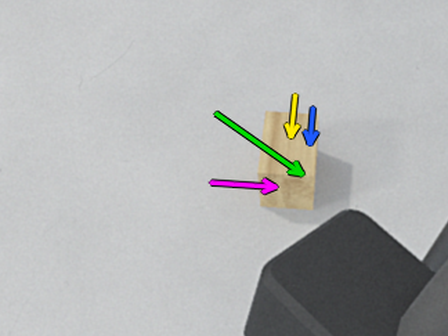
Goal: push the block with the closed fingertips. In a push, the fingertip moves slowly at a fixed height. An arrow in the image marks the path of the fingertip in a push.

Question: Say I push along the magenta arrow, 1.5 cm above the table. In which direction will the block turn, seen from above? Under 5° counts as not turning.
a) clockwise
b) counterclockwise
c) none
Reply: b
